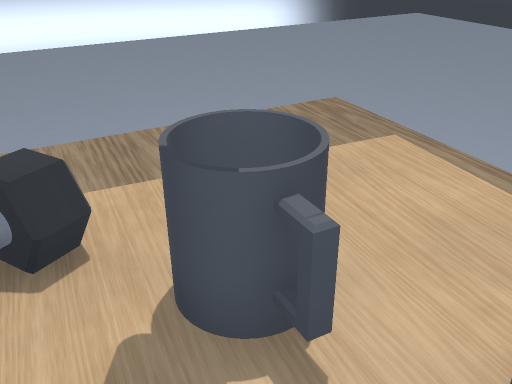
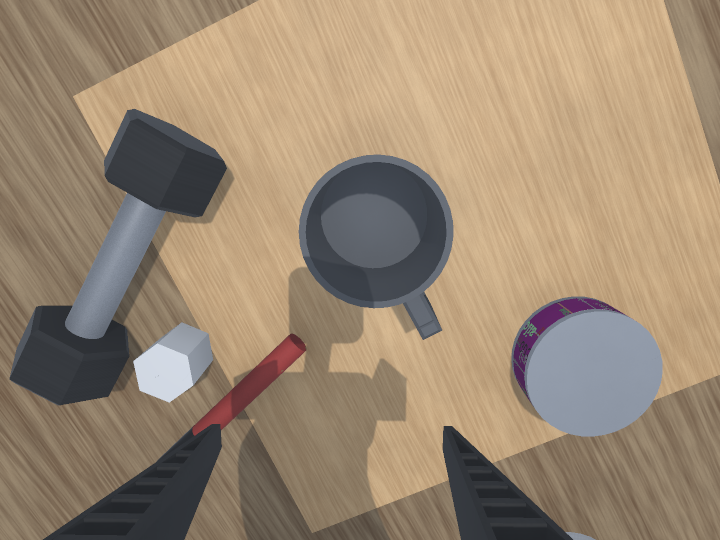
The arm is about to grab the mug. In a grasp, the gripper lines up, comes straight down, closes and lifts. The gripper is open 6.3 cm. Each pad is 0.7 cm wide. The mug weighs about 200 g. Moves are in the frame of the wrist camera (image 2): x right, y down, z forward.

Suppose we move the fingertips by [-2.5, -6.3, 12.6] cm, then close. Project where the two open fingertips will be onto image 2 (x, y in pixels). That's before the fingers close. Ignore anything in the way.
[239, 239] and [356, 240]

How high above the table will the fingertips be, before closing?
6.7 cm

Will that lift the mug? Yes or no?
Yes
